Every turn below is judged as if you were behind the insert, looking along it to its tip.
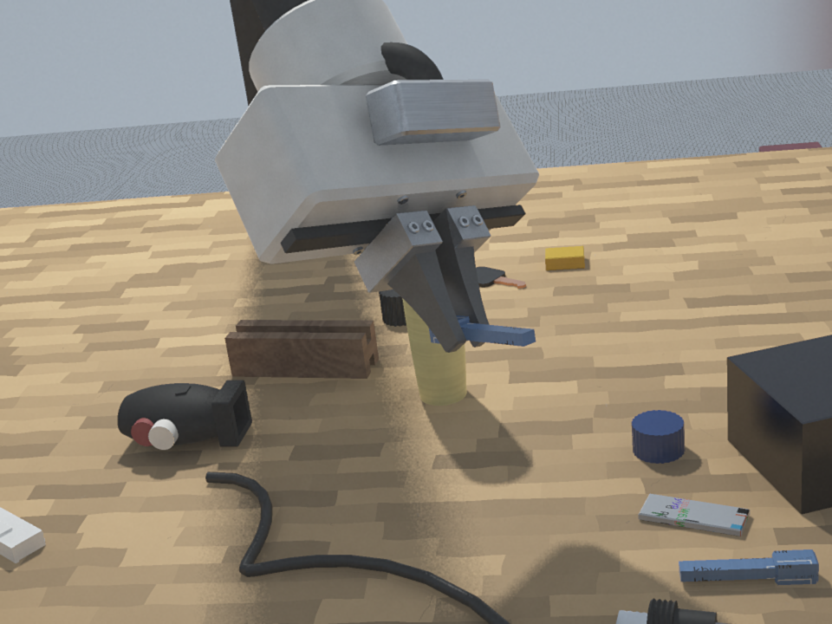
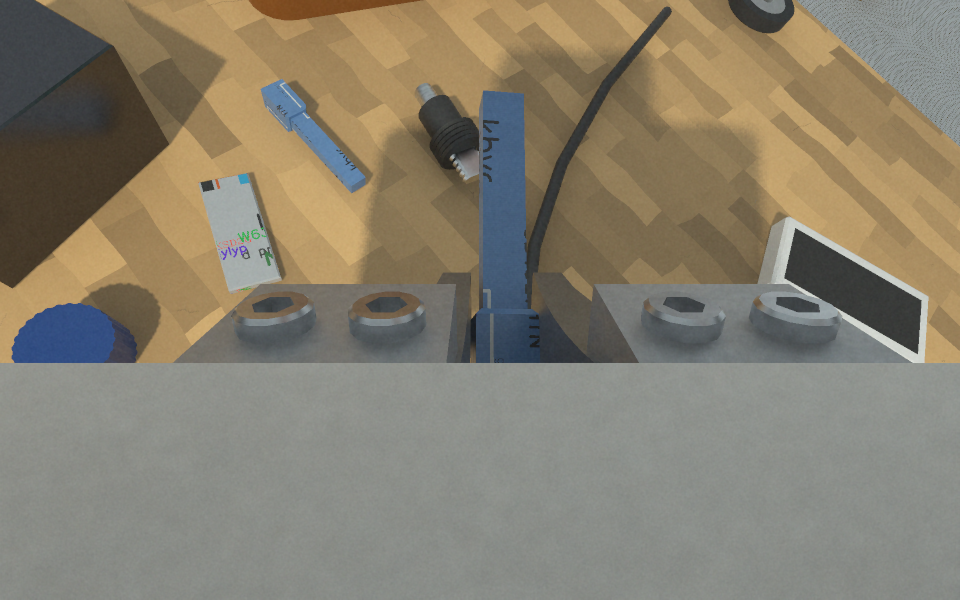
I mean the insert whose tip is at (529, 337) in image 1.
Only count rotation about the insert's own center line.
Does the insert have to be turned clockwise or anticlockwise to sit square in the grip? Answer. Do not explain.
anticlockwise
